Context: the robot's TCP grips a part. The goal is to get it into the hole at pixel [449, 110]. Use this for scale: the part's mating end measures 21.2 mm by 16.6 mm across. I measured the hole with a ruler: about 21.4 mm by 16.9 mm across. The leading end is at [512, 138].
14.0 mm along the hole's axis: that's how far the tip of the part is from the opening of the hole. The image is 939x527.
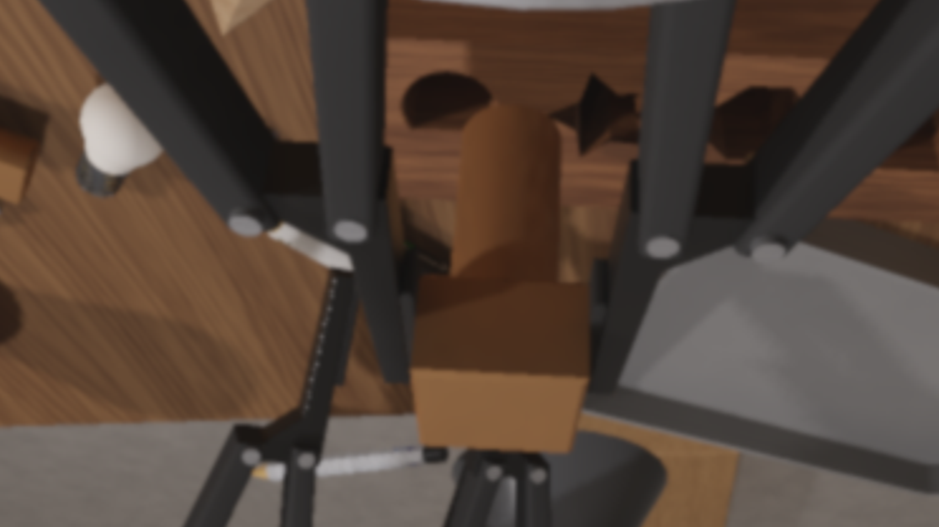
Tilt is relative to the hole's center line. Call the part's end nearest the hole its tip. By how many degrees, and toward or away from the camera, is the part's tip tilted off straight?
3.0 degrees, toward the camera.
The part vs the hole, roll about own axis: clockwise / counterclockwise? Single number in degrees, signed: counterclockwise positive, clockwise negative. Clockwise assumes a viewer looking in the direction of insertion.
-0.3
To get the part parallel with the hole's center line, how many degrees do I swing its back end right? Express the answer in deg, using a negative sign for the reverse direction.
0.0
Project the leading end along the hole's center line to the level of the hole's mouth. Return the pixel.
[514, 92]
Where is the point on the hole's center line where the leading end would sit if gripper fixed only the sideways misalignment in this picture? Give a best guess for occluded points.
[445, 155]
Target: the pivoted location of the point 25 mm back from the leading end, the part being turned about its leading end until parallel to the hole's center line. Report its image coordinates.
[507, 228]
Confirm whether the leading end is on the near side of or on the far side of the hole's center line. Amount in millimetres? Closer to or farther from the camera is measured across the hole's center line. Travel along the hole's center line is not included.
6.8 mm to the near side
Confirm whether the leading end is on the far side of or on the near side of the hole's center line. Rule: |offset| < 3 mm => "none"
near side
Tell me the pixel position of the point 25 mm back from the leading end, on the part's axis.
[507, 232]
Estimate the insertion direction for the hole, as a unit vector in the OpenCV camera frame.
[0.04, -0.86, 0.51]
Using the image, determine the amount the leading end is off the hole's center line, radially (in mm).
15.7
